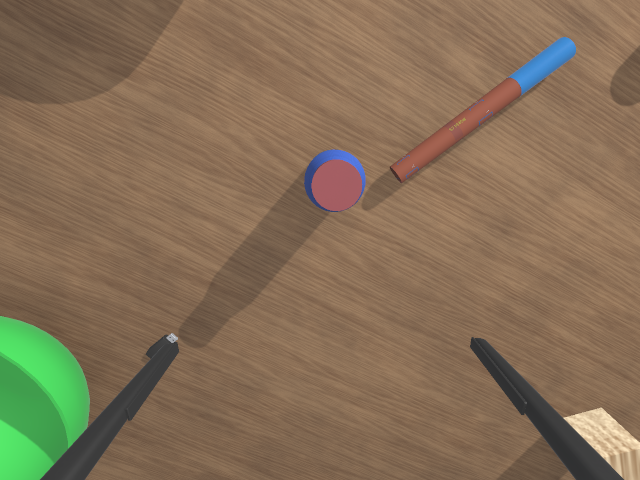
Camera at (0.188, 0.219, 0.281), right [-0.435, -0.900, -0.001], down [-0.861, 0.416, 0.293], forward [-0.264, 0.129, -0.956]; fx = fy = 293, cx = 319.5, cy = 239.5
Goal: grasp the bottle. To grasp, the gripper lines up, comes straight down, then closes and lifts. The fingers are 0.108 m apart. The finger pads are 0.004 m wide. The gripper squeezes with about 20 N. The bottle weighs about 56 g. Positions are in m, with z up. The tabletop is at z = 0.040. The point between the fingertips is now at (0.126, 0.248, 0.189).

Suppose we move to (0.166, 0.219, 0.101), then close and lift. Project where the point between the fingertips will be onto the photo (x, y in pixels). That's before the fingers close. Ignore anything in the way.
(336, 184)

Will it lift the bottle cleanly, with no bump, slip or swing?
Yes.
